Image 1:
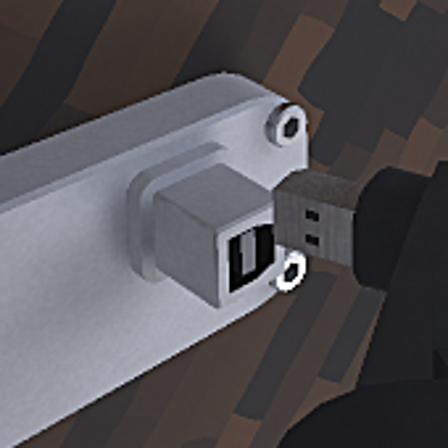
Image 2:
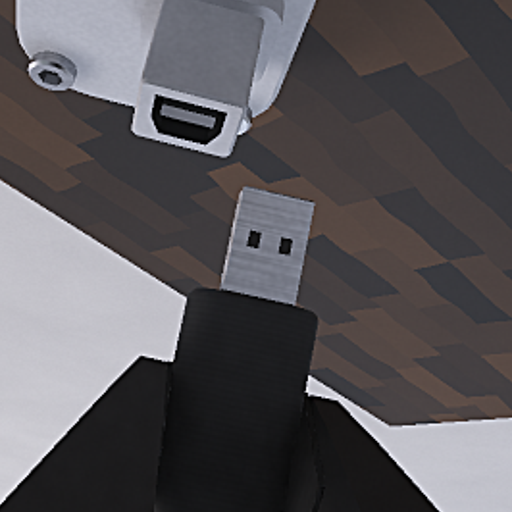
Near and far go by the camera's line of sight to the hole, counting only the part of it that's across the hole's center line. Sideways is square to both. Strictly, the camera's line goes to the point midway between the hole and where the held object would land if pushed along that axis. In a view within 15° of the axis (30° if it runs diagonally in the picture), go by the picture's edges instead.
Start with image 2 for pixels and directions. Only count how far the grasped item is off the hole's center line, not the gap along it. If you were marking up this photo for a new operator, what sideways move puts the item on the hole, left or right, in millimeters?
Left, 11.7 mm

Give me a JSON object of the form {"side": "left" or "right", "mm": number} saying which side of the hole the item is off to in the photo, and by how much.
{"side": "right", "mm": 11.7}

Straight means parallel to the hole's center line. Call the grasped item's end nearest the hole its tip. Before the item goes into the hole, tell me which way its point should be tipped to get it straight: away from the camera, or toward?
Away
